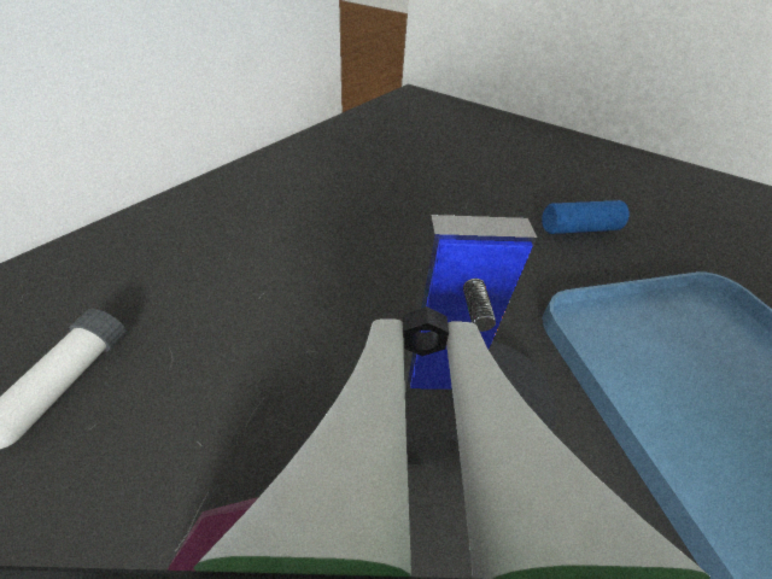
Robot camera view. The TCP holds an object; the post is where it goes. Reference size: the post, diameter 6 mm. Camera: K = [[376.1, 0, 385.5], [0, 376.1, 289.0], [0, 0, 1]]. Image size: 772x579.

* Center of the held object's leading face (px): (423, 322)
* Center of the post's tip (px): (484, 324)
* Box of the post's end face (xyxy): [472, 317, 496, 331]
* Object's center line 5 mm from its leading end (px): (425, 340)
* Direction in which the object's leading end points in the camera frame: [0.01, -0.67, 0.74]
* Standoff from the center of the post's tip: 4.1 mm
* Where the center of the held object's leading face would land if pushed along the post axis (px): (422, 309)
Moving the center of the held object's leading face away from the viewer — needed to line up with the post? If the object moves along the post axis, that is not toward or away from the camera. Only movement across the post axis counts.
Yes
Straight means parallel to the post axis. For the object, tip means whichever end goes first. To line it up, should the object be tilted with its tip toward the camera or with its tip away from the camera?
Tilt it 4° with its tip toward the camera.
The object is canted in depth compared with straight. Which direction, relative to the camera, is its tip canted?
Away from the camera
